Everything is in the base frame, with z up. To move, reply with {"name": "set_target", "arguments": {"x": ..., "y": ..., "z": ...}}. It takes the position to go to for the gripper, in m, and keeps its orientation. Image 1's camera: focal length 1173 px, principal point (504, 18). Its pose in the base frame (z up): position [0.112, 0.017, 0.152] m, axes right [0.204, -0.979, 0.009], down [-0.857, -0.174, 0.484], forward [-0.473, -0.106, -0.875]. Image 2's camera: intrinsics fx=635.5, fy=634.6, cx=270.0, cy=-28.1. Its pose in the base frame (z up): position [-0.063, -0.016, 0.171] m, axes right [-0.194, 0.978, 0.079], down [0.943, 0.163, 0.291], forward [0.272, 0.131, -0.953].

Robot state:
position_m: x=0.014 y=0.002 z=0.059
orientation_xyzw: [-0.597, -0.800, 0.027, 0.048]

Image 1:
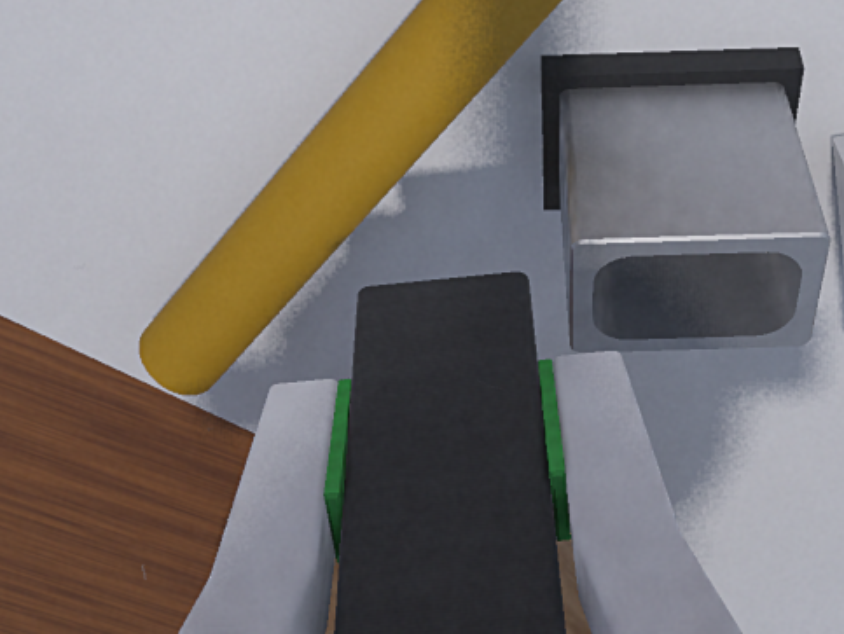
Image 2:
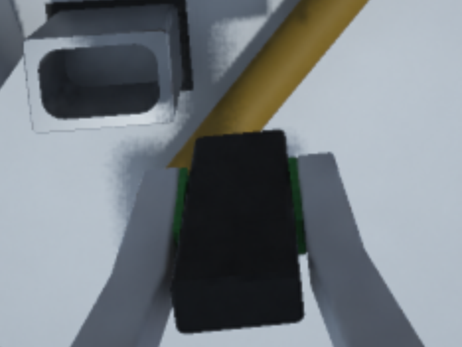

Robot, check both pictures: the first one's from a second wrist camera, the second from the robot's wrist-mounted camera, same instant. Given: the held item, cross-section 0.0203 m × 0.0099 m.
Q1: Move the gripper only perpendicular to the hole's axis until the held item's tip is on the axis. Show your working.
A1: Now at x=0.014 y=0.002 z=0.059
Move by x=-0.007 y=-0.035 z=-0.002
x: 0.014 - 0.007 = 0.007
y: 0.002 - 0.035 = -0.033
z: 0.059 - 0.002 = 0.057
Answer: {"name": "set_target", "arguments": {"x": 0.007, "y": -0.033, "z": 0.057}}
